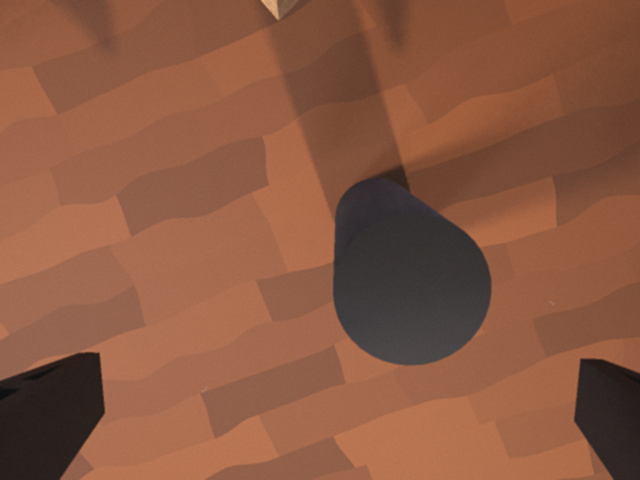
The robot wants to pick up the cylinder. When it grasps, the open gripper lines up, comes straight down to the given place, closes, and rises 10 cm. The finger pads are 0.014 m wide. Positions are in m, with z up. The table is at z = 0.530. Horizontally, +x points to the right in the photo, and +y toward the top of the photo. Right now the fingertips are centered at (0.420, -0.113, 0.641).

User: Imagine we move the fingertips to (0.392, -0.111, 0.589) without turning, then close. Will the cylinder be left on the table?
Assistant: Yes

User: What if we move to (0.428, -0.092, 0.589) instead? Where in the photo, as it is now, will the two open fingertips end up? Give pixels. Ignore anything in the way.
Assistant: (198, 240) and (530, 242)

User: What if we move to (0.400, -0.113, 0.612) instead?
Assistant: (82, 332) and (454, 336)
